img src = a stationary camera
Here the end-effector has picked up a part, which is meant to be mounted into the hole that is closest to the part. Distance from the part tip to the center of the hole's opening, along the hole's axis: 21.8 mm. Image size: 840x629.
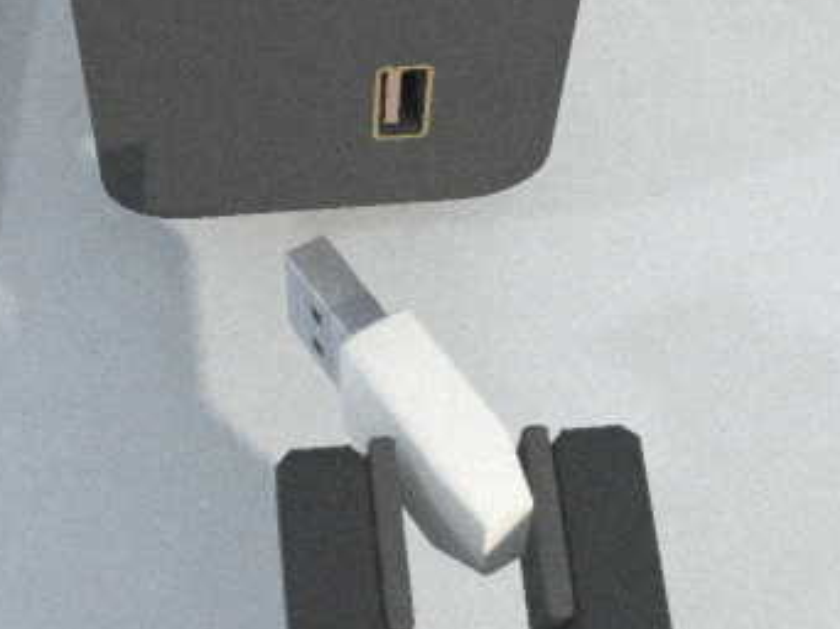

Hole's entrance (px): [402, 103]
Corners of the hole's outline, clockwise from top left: [381, 70], [428, 67], [422, 133], [377, 136]
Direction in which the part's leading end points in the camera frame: [-0.54, -0.70, 0.47]
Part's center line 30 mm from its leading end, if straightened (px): [333, 572]
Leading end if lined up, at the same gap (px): [425, 289]
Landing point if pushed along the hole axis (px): [287, 90]
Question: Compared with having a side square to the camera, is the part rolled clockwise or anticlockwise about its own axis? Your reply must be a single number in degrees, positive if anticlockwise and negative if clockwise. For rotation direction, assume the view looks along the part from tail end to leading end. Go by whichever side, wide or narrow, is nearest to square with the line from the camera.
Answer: -19
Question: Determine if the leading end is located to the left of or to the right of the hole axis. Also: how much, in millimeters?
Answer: Left, 11 mm
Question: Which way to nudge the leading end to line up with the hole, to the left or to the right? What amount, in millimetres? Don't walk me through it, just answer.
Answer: Right, 11 mm
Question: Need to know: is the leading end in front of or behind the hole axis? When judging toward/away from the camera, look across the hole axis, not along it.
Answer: In front
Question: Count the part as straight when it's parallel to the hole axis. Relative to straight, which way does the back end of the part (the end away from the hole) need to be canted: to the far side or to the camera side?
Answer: Far side
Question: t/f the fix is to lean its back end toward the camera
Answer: false
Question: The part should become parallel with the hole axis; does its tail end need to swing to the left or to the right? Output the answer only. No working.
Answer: Left
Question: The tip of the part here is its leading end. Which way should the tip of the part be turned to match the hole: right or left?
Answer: Right
